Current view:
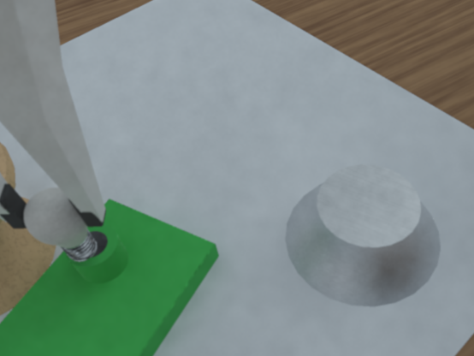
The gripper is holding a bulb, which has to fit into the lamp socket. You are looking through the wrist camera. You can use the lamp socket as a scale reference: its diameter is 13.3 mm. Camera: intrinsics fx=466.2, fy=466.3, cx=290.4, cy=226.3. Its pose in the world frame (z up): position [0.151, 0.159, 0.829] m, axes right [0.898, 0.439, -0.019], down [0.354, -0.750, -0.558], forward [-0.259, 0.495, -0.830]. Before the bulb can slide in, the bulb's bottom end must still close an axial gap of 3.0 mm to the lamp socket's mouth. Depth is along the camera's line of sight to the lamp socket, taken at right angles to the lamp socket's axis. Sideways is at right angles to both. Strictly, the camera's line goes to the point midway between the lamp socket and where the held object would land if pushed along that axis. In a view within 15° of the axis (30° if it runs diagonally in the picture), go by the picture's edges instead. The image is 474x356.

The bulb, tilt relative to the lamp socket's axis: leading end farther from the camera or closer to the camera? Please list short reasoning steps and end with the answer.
Leading end at [83, 249]
30 mm back along its center line: [51, 209]
If it were straight, that would be at [50, 205]
The difference has a component of 3.6 px closer to the camera
At about 2.1 px/mm, that's 3.6 / 2.1 = 1.7 mm
Its rear end leans asin(1.7 / 30) = 3° that way, so its leading end points farther from the camera
So: Farther
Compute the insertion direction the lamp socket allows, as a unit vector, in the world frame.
[0.00, 0.00, -1.00]
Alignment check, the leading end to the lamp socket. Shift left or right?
Right
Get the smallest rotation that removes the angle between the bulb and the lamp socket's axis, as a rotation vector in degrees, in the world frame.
[-2, -3, 0]
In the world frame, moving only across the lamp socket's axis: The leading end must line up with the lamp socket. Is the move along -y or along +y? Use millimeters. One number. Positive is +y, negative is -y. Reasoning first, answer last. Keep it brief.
Move right ≈ 3.8 mm, along [0.39, 0.92, 0.00]
Move farther from the camera ≈ 2.4 mm, along [-0.92, 0.39, 0.00]
y: 3.8 × 0.92 + 2.4 × 0.39 = 4.4 mm
So: 4.4
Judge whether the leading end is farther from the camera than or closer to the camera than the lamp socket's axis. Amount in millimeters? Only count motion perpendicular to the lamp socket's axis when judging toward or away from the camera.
Closer, 2.4 mm
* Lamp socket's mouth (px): [91, 244]
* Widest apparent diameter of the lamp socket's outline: 34 px
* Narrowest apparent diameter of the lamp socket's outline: 25 px
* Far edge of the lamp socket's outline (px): [84, 234]
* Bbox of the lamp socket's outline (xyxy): [75, 231, 107, 257]
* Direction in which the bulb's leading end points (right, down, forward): [-0.01, 0.52, 0.86]
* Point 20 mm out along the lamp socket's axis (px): [72, 216]
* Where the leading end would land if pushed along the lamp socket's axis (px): [85, 253]
